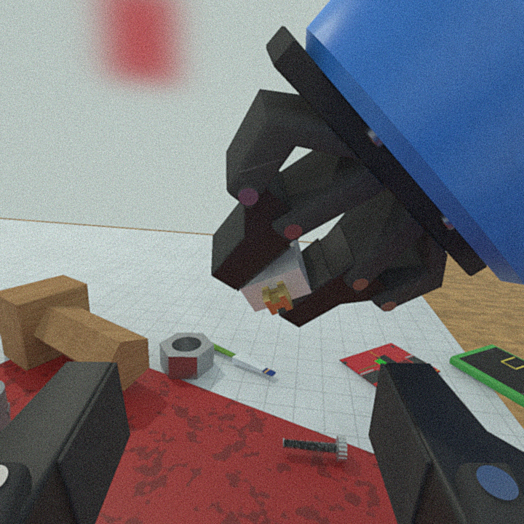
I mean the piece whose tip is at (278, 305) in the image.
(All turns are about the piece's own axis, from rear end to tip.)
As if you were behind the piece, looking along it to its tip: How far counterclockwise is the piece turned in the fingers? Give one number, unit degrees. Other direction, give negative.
23
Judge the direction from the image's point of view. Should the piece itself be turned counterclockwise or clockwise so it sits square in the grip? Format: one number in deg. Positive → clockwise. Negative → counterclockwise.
-23
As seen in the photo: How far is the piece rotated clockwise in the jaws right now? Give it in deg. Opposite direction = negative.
23
